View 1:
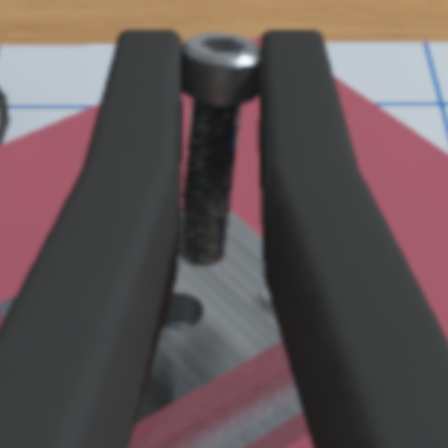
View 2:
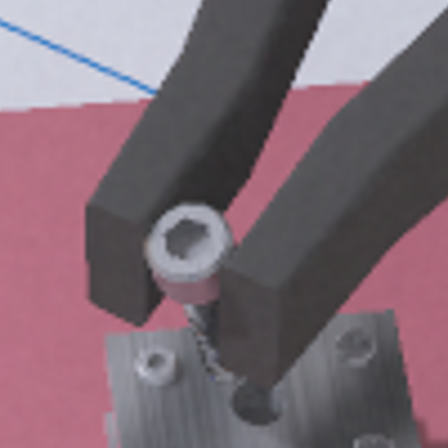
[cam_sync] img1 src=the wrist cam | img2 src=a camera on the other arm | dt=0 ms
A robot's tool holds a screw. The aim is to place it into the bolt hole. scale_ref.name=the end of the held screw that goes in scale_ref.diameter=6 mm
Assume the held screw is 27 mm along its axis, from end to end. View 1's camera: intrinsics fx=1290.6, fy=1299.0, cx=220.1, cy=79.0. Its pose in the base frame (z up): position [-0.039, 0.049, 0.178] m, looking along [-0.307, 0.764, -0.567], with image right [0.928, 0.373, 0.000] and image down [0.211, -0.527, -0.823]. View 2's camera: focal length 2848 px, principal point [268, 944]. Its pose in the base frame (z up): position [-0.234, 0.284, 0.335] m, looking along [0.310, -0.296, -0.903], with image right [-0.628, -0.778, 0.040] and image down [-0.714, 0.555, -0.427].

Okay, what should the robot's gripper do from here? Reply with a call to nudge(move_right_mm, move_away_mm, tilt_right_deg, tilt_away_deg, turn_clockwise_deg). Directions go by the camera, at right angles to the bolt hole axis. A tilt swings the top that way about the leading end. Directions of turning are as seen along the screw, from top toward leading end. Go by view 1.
nudge(-2.9, -1.6, -6, -13, 0)
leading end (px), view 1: [200, 255]
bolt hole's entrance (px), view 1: [177, 311]
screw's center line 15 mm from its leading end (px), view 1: [212, 141]
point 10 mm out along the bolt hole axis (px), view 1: [176, 249]
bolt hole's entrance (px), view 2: [258, 402]
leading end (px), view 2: [232, 363]
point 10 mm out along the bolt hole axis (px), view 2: [261, 349]
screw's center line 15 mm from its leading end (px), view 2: [208, 296]
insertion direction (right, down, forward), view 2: [-0.04, 0.43, 0.90]
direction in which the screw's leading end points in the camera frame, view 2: [0.16, 0.29, 0.94]
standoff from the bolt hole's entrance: 7.5 mm
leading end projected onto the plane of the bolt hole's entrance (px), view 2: [230, 402]
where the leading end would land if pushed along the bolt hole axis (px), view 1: [200, 300]
